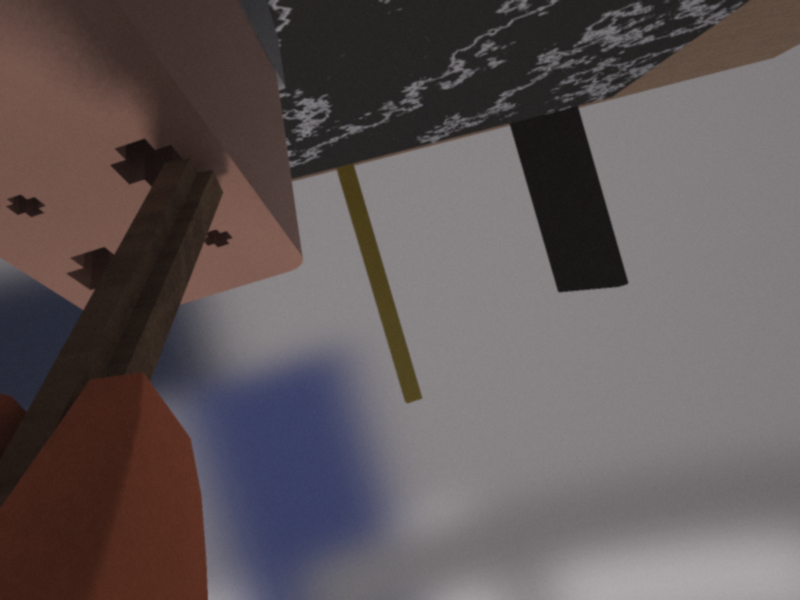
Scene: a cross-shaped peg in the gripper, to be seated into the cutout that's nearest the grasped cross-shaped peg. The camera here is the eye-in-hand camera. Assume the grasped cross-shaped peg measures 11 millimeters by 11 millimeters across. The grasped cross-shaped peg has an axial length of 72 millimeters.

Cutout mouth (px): (149, 165)
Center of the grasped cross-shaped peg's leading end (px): (190, 186)
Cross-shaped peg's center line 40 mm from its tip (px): (118, 339)
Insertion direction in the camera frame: [-0.19, -0.85, 0.48]
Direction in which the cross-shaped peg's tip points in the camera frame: [-0.01, -0.67, 0.74]
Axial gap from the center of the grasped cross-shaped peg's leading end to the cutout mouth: 2.3 mm
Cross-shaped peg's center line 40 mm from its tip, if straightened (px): (197, 382)
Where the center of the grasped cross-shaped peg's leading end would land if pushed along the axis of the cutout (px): (190, 176)

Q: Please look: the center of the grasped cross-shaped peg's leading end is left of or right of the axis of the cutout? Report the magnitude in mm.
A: Right, 7.0 mm

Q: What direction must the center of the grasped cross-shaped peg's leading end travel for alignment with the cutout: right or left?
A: Left

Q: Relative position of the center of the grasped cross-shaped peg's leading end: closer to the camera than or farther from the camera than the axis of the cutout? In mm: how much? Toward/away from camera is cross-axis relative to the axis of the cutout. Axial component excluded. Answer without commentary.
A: Farther, 2.6 mm

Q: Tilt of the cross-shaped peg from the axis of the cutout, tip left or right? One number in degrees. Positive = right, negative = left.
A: +15

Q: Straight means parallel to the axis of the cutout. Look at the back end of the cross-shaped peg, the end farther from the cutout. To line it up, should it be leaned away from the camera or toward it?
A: Away

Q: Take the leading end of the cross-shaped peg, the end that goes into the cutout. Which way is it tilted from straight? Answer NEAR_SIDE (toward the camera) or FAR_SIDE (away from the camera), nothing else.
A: FAR_SIDE

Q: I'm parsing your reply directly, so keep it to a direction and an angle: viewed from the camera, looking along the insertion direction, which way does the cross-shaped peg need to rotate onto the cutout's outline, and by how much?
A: counterclockwise 4°
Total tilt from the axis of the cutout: 21°
